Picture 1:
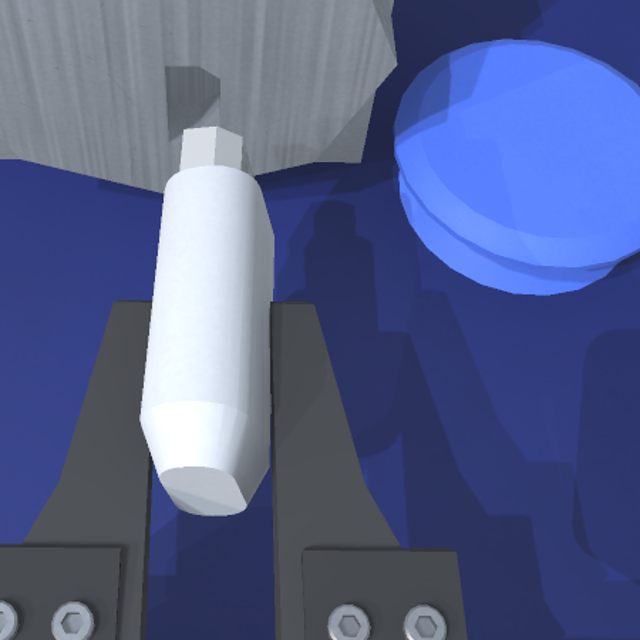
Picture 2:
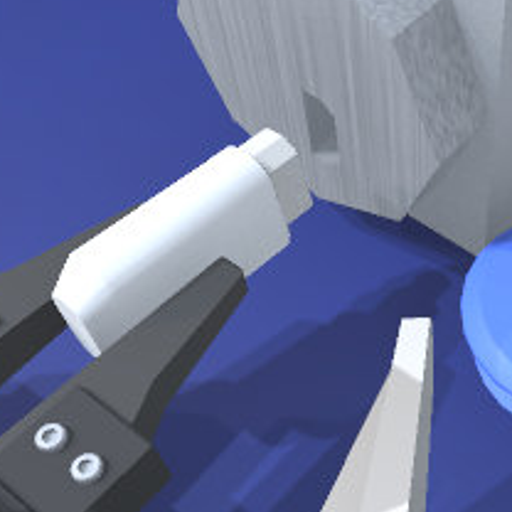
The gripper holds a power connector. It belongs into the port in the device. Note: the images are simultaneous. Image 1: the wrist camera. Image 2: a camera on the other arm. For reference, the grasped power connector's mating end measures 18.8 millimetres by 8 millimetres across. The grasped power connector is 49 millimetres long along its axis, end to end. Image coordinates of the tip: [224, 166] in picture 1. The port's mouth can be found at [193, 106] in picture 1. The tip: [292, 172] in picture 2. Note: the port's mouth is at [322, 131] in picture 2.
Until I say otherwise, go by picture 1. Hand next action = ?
Tilt the power connector's rear end 3 degrees to the right and 3 degrees away from the viewer, pivoting on its tip. Twist it 12 degrees clockwise, as seen from its rear end. Move the power connector 0.49 cm to the left and 0.28 cm away from the viewer. Then push it straight in.
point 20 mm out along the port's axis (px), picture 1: [190, 212]
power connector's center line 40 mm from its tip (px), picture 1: [208, 417]
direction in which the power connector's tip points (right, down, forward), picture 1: [0.06, -0.78, 0.62]
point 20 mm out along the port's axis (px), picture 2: [254, 189]
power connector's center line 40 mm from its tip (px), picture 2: [125, 295]
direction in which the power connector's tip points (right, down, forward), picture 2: [0.62, -0.59, 0.52]
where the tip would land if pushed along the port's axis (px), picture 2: [338, 132]
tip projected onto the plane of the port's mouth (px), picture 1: [224, 95]
